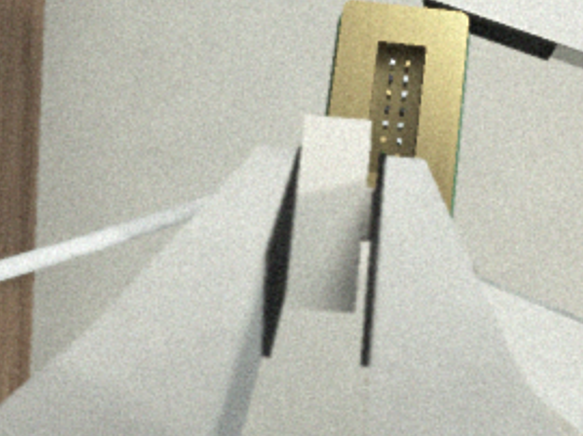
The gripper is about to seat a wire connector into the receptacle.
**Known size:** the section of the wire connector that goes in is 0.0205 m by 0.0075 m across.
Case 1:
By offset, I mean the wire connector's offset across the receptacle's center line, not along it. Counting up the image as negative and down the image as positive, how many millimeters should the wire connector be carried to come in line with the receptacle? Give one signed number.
-15.6 mm

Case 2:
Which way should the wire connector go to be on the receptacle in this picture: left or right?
right

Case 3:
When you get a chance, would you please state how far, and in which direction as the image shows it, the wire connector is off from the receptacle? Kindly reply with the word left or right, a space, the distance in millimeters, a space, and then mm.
left 8.3 mm

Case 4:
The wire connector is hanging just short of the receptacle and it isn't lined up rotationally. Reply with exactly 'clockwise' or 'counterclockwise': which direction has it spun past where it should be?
counterclockwise
